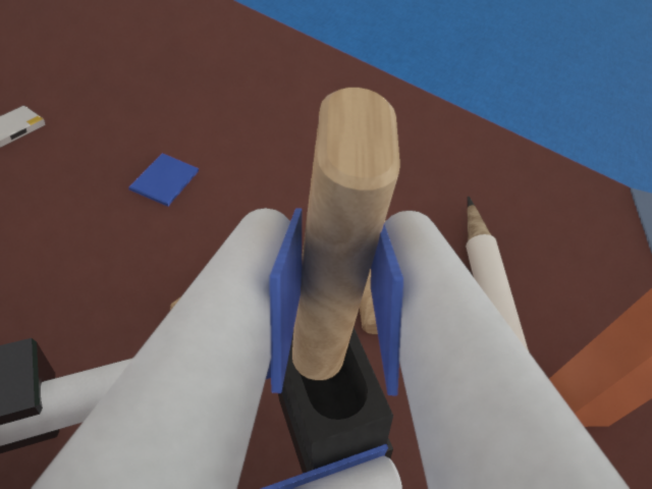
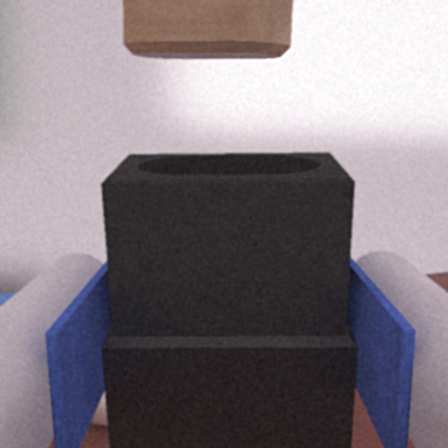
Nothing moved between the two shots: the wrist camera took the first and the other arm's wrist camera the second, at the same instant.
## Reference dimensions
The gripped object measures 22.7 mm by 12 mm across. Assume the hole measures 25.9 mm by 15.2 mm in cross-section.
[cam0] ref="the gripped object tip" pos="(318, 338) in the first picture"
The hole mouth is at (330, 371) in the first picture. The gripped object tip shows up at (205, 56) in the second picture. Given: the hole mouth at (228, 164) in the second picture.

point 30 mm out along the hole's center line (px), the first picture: (330, 310)
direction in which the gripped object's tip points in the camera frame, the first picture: [-0.11, 0.61, 0.78]
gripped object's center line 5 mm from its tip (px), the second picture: (206, 15)
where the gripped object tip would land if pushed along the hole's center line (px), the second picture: (207, 167)
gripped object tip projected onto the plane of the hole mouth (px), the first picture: (319, 365)
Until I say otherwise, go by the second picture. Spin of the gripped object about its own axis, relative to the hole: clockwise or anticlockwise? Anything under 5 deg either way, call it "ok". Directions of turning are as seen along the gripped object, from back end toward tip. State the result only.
clockwise
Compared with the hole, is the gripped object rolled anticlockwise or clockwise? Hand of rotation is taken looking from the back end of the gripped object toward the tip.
clockwise
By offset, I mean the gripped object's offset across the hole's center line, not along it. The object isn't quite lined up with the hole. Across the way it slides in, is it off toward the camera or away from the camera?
toward
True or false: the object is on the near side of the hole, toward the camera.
True
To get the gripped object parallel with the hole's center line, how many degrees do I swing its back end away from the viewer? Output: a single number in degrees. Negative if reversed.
-6
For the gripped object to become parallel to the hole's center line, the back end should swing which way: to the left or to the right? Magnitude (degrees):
left, 3 deg
